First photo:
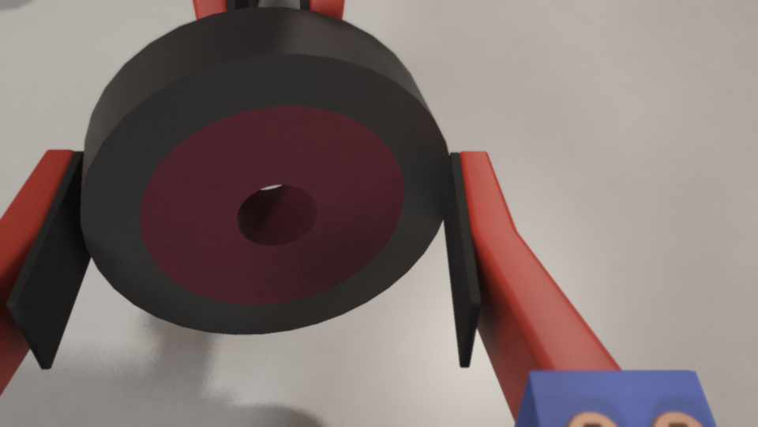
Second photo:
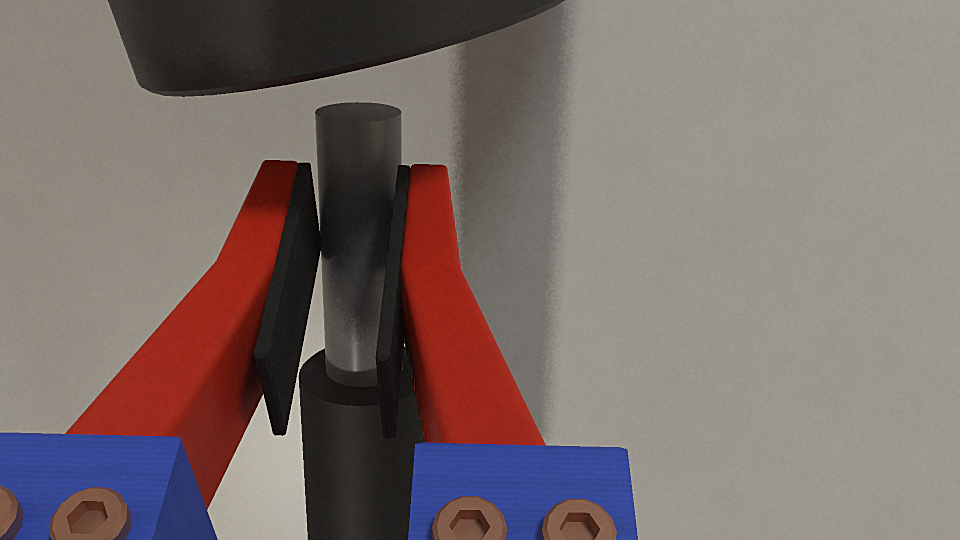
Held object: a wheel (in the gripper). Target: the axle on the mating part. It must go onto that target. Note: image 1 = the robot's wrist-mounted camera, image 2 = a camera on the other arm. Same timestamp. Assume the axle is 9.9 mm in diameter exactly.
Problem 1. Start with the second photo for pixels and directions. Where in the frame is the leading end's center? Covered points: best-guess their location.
[364, 29]
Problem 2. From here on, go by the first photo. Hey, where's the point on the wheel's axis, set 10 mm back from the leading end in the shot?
[274, 203]
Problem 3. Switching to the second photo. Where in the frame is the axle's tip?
[358, 111]
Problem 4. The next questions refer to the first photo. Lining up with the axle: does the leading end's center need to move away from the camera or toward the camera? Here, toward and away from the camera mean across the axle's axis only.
Toward
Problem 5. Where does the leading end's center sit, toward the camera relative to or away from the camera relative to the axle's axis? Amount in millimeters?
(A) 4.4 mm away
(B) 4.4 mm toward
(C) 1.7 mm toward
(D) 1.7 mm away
A
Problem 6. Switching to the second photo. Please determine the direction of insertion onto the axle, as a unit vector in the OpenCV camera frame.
[-0.03, 0.92, 0.39]
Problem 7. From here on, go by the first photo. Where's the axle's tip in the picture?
[270, 104]
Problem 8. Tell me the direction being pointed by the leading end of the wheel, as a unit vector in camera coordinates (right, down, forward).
[-0.25, -0.66, 0.71]
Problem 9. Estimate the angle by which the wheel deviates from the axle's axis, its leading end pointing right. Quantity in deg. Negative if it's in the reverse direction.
-13
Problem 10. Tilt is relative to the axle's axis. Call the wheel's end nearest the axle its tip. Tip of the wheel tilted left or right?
Left
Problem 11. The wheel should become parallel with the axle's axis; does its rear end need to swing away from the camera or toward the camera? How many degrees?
4° away
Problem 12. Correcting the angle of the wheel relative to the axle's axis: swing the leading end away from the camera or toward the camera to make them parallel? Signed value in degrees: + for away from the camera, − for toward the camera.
-4
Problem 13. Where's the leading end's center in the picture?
[265, 160]
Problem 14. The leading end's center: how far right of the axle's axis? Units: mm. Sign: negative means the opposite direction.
0.6
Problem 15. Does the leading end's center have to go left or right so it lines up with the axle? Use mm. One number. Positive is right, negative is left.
-0.6
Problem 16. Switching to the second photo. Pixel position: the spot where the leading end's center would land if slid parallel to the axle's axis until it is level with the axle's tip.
[365, 103]
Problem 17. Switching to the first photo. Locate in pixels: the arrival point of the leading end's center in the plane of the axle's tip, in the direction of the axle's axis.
[270, 126]
